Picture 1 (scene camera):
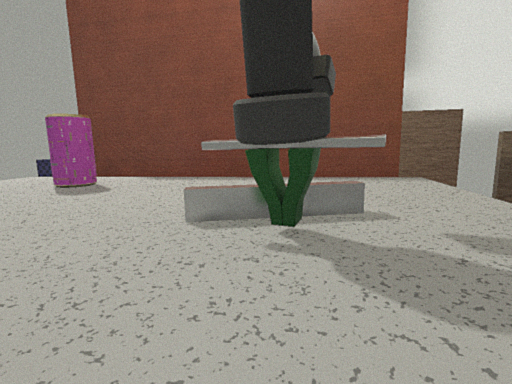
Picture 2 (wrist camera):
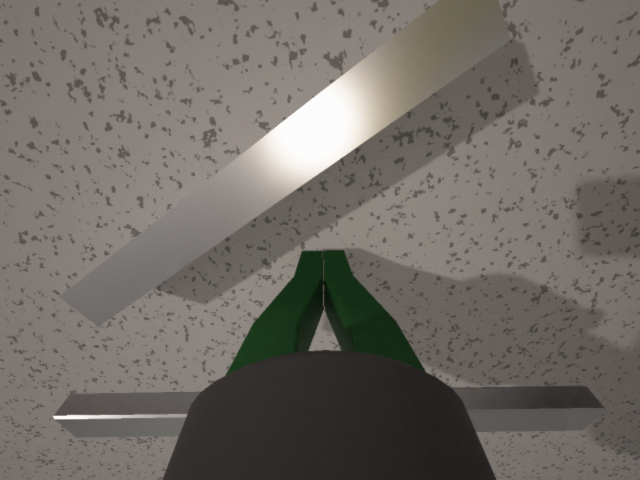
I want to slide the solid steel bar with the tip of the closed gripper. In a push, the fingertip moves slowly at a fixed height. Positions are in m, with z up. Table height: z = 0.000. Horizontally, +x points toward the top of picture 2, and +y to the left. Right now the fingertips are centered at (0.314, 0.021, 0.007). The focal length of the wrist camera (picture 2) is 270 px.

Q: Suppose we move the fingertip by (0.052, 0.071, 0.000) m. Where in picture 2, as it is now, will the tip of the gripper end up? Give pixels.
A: (124, 141)

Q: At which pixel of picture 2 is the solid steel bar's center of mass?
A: (251, 183)

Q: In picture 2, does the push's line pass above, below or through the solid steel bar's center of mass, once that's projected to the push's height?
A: Below it

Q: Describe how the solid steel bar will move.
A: It slides, and turns clockwise by about 35° (seen from above).

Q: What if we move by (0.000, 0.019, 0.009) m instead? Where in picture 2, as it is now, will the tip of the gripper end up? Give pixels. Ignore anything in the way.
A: (277, 278)

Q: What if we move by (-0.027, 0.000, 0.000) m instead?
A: (322, 317)

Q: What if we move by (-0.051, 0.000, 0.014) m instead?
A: (322, 378)
